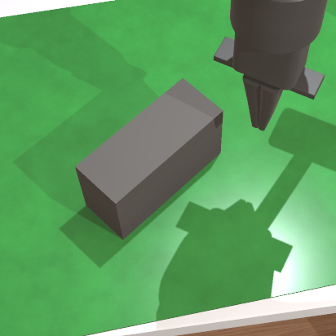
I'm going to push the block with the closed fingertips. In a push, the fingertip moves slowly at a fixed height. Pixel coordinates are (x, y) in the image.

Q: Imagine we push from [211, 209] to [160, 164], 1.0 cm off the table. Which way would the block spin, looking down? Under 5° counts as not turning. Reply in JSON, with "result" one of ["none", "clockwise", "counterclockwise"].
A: {"result": "counterclockwise"}
